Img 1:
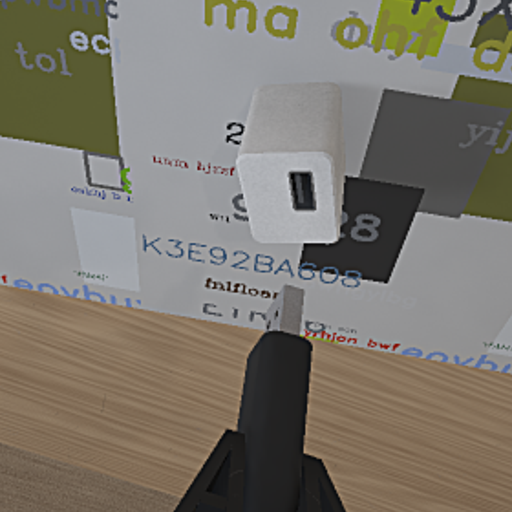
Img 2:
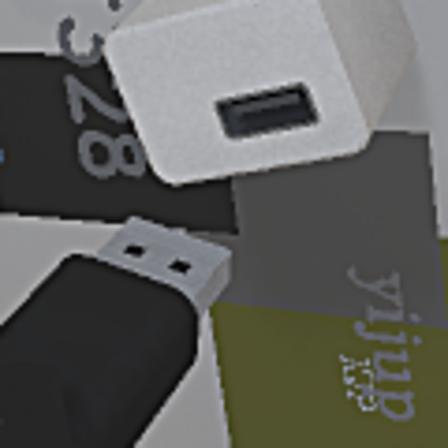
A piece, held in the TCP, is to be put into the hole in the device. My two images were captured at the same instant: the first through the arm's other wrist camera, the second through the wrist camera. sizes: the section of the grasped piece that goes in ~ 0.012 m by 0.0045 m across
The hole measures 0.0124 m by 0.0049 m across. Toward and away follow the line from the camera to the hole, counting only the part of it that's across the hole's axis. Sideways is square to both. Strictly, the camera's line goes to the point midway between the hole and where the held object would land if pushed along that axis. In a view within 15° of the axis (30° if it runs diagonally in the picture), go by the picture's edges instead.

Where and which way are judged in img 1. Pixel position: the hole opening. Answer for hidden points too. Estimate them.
[302, 191]
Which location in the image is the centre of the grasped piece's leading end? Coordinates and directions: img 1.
[285, 299]
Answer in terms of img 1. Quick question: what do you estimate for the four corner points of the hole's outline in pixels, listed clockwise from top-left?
[290, 172], [310, 172], [314, 209], [295, 209]
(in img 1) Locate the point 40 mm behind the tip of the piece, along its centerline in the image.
[262, 489]
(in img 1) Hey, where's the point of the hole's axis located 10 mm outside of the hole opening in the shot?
[298, 219]
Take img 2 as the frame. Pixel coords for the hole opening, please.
[265, 112]
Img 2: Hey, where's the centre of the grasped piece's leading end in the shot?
[179, 247]
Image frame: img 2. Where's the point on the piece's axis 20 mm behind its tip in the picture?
[92, 353]
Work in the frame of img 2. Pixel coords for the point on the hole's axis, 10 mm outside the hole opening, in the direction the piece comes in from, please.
[242, 145]
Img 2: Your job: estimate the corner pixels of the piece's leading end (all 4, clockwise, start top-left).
[131, 214], [232, 248], [229, 282], [129, 247]
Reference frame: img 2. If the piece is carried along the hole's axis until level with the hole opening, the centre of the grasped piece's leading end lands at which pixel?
[275, 110]
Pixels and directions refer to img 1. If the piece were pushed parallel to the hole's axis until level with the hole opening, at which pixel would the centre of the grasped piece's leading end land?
[302, 187]
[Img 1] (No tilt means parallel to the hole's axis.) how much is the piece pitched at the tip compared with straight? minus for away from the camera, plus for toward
+5°
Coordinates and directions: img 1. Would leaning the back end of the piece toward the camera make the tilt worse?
No
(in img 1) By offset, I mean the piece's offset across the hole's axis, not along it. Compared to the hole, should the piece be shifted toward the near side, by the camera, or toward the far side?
Toward the far side, 1 mm.
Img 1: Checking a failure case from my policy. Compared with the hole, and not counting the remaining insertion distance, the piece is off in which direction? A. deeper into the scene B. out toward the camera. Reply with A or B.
B
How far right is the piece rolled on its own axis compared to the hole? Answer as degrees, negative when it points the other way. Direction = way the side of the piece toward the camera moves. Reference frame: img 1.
26
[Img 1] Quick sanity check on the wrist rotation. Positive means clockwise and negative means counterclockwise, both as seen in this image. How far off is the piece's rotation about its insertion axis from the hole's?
26°
